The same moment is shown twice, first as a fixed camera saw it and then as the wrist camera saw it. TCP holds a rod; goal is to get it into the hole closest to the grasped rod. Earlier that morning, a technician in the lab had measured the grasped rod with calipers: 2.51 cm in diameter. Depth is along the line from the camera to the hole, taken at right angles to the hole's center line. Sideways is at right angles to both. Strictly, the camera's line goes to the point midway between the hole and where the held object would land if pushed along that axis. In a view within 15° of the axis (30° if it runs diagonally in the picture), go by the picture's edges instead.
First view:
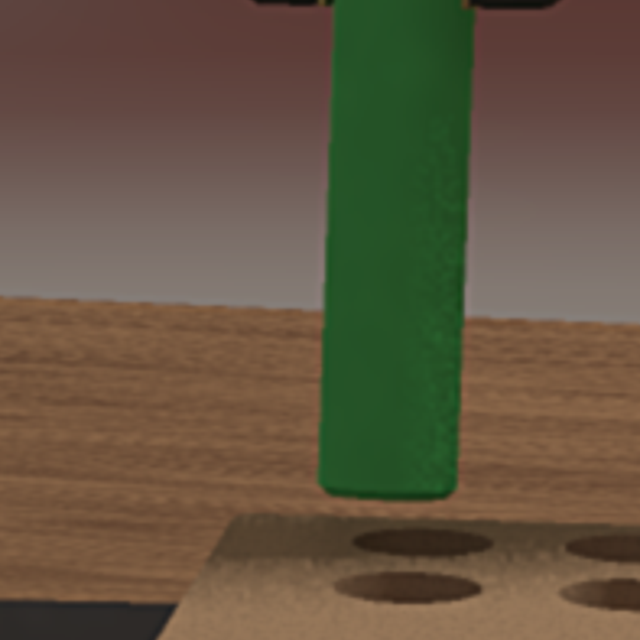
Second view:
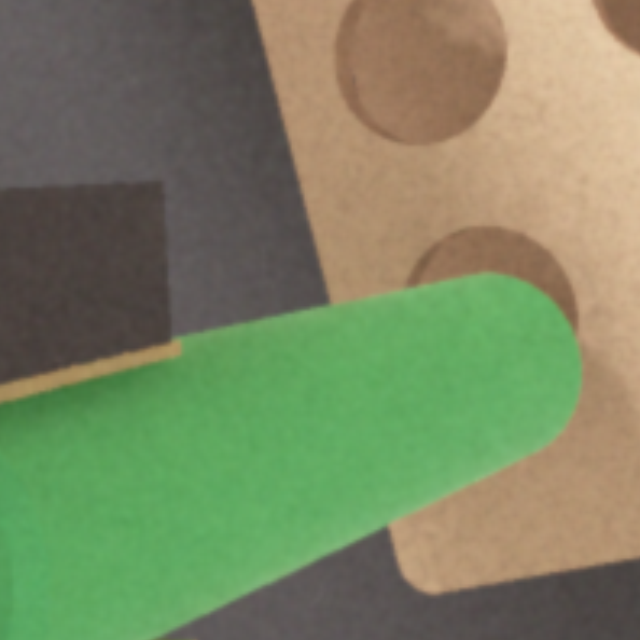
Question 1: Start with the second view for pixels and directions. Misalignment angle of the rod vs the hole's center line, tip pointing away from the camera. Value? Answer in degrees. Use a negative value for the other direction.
-6
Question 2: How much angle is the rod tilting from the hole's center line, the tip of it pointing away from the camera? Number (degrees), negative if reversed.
-6
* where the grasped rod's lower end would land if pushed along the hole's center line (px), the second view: [513, 358]
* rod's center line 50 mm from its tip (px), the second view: [319, 426]
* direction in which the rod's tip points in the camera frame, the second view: [0.49, -0.08, 0.87]
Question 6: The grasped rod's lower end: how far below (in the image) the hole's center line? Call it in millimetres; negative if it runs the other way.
6.6
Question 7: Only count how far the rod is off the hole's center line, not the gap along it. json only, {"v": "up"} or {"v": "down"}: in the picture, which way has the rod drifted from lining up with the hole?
{"v": "down"}
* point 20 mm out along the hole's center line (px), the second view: [443, 332]
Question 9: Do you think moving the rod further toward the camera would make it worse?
Yes
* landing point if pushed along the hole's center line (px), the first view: [386, 543]
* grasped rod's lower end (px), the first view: [386, 496]
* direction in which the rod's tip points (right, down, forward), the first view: [-0.03, 1.00, 0.06]
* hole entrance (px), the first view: [422, 542]
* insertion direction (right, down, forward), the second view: [0.40, -0.07, 0.91]
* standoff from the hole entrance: 8.7 mm
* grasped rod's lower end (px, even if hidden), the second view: [496, 365]
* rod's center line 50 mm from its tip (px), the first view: [396, 216]
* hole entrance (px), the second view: [487, 317]
